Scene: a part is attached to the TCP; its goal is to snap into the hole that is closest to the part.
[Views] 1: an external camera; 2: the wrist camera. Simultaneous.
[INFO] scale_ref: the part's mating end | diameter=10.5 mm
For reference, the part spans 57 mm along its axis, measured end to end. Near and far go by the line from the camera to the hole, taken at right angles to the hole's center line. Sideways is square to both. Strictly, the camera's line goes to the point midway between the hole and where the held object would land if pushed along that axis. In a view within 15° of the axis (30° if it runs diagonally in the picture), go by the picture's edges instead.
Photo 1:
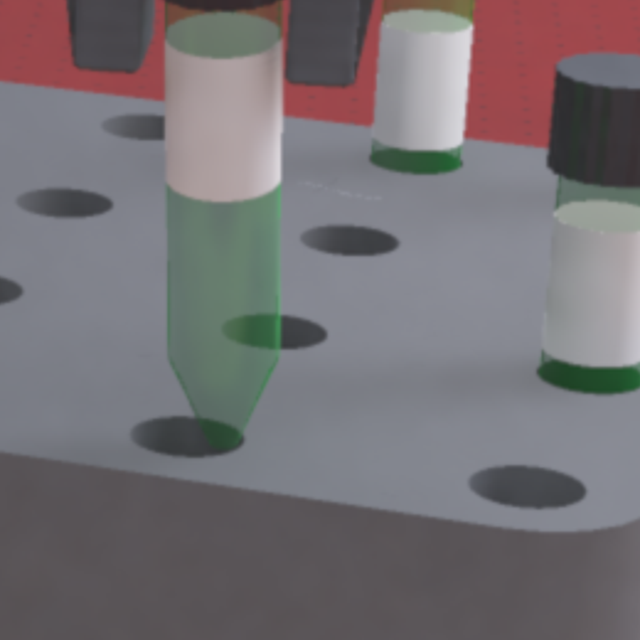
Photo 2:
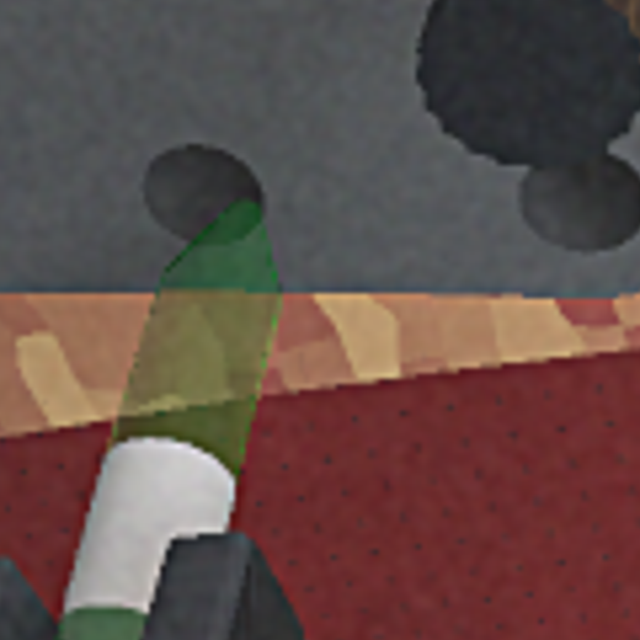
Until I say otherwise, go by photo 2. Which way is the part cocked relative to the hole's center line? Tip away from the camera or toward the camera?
toward
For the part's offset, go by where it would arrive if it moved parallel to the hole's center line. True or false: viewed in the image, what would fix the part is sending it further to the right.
False
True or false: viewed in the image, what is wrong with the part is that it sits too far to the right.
True
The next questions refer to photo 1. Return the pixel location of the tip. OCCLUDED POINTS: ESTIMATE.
[223, 443]
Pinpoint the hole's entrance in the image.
[187, 436]
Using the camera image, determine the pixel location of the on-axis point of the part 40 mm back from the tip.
[223, 57]
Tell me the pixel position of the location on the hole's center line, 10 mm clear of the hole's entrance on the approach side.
[192, 338]
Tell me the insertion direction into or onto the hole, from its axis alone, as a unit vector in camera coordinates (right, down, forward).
[-0.03, 0.91, 0.40]
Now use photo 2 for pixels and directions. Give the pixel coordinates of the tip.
[246, 209]
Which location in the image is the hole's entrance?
[202, 196]
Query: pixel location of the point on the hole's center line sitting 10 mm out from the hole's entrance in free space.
[172, 270]
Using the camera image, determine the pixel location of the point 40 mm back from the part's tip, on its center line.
[134, 614]
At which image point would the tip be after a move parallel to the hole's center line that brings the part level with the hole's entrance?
[247, 206]
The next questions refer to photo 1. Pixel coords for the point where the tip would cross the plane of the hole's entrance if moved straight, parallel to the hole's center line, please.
[223, 446]
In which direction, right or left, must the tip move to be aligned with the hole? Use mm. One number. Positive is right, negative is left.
-3.5
